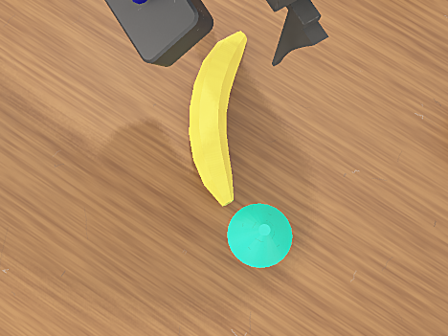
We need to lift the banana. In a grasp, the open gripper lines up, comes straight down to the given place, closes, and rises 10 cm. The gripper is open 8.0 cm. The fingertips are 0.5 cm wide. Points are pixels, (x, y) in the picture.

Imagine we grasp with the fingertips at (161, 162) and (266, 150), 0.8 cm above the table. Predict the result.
It's held firmly, and lifts cleanly.
